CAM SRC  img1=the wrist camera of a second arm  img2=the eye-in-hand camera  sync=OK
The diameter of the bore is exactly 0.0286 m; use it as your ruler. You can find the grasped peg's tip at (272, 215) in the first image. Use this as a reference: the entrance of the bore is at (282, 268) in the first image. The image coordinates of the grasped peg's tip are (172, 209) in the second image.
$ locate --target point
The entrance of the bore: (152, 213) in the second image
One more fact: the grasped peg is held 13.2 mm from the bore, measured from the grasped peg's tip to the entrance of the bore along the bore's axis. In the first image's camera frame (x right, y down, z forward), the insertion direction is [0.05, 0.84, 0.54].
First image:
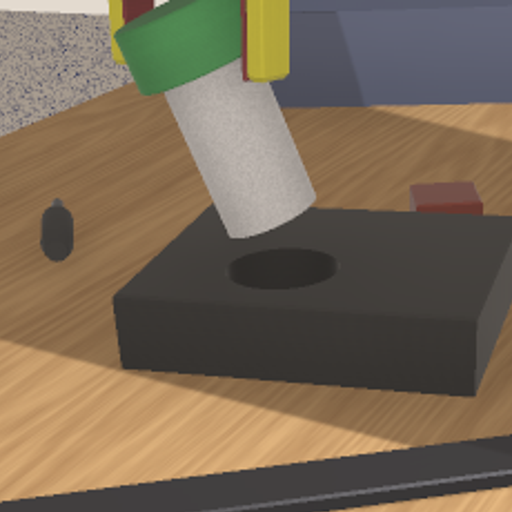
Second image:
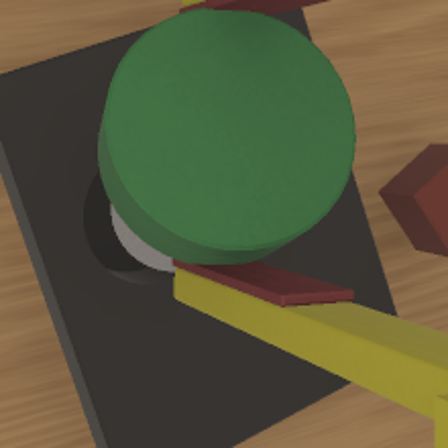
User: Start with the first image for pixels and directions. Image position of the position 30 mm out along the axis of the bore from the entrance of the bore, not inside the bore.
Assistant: (275, 147)

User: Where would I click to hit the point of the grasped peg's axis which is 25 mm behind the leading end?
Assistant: (229, 118)

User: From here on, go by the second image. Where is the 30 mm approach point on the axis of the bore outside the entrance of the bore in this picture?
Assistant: (206, 229)

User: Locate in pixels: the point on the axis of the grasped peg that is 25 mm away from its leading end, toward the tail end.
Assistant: (196, 175)

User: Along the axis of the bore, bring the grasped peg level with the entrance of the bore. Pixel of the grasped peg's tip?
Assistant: (151, 203)

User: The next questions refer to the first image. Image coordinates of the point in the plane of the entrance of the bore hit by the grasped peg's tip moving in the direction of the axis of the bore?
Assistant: (275, 266)

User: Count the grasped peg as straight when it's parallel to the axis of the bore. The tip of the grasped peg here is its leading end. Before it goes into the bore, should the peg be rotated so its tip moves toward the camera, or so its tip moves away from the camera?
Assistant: It should be rotated so its tip moves away from the camera.

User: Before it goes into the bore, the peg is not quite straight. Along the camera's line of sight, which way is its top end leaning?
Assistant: Away from the camera

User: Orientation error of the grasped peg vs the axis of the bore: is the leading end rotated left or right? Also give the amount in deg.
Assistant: 20° right

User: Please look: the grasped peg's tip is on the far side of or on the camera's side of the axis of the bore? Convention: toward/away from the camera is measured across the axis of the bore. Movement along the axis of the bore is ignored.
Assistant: Far side
